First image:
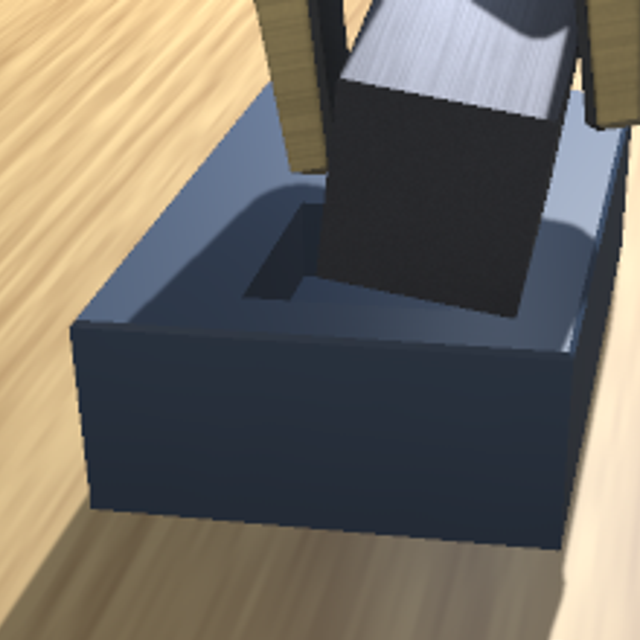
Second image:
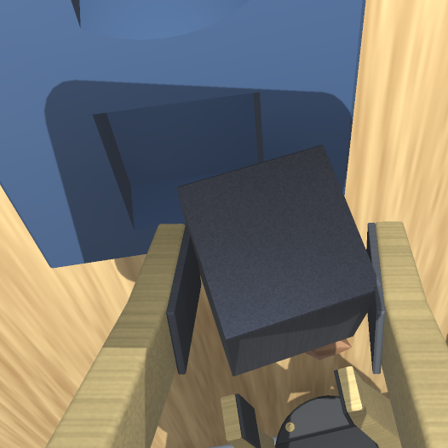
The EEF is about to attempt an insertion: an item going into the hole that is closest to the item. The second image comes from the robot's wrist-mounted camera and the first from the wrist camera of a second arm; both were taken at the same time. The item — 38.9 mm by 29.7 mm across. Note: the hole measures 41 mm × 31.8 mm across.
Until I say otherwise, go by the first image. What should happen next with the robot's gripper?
Swing the item's tail end 7° left and 13° farther from the camera, pivoting on its leading end. Move the item 10.6 mm left and 8.2 mm farther from the camera. Then guide it straight in.
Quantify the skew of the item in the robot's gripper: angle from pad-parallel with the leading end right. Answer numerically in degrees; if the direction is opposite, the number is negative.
-19
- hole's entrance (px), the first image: (370, 252)
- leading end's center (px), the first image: (438, 226)
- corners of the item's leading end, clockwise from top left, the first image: (369, 141), (551, 178), (515, 320), (315, 278)
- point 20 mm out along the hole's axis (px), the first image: (369, 126)
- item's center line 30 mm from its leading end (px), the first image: (470, 40)
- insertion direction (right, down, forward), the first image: [0.03, 0.81, 0.59]
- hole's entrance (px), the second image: (190, 168)
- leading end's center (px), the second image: (251, 204)
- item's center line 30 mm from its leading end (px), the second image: (297, 332)
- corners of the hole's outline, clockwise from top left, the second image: (92, 114), (259, 91), (266, 210), (134, 230)
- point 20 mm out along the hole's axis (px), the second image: (200, 247)
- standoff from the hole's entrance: 7.3 mm
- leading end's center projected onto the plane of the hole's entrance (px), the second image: (246, 177)
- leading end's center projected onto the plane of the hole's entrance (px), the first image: (438, 272)
